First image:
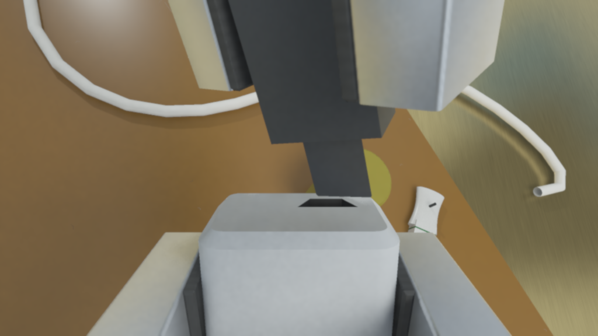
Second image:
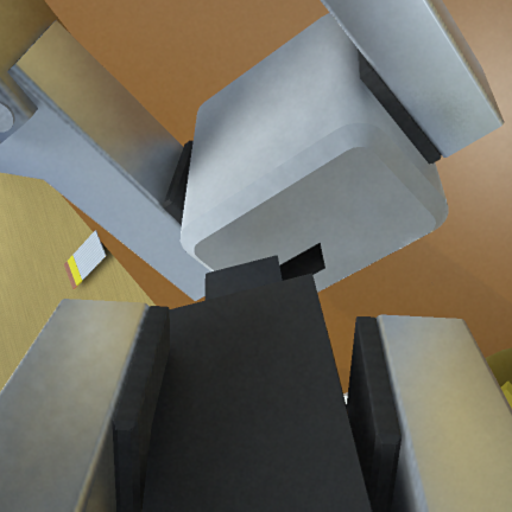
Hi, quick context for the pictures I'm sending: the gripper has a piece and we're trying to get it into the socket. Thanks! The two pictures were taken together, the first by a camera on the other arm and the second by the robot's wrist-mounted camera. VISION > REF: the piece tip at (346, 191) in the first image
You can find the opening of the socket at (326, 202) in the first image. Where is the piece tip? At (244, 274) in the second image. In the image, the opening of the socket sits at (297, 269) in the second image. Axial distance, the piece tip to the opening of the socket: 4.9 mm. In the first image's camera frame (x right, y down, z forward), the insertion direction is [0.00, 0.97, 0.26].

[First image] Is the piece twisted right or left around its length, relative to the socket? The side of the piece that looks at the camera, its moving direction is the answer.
Left
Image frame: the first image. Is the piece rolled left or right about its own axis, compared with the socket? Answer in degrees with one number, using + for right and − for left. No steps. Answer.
-26
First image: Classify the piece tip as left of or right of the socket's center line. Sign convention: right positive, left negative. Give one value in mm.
3.3
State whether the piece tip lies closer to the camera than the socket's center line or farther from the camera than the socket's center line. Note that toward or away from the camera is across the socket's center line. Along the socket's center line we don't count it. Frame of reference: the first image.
Closer
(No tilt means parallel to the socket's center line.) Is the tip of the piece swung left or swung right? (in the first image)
It's swung right.
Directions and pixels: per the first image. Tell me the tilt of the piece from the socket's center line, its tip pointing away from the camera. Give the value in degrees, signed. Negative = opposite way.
12
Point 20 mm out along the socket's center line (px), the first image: (329, 94)
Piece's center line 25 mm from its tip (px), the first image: (312, 30)
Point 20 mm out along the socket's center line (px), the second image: (303, 401)
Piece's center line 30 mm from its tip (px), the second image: (259, 456)
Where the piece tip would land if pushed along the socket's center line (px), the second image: (245, 246)
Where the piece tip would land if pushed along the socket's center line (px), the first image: (345, 219)
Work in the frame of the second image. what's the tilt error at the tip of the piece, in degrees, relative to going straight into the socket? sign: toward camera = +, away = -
-17°
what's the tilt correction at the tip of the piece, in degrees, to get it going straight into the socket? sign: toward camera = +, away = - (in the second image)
+17°
